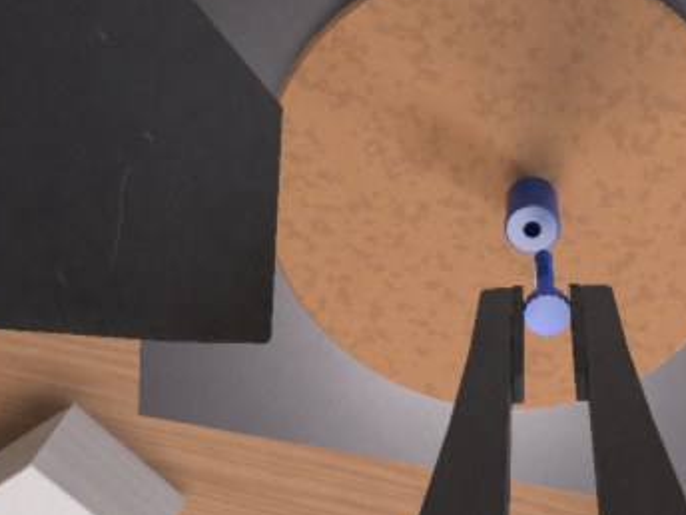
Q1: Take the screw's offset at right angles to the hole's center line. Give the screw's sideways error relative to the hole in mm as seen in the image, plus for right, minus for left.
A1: +1.7 mm
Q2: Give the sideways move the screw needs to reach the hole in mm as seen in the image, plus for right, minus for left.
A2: -1.7 mm
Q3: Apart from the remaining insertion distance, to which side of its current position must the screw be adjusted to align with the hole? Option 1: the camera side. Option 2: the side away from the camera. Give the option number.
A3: 1
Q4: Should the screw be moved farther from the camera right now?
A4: No
